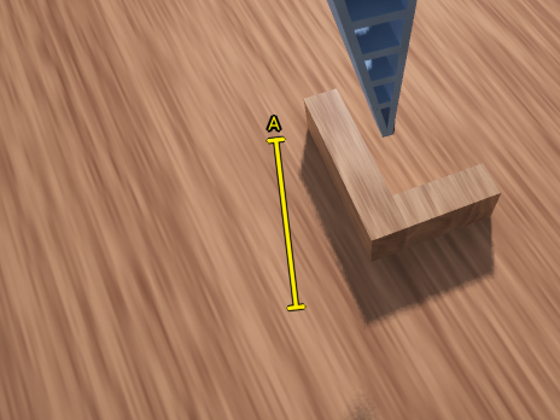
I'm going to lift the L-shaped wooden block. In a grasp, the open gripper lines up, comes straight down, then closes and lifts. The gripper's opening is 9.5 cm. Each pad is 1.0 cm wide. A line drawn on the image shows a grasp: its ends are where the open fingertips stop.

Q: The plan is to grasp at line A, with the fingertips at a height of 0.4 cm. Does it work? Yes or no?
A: No
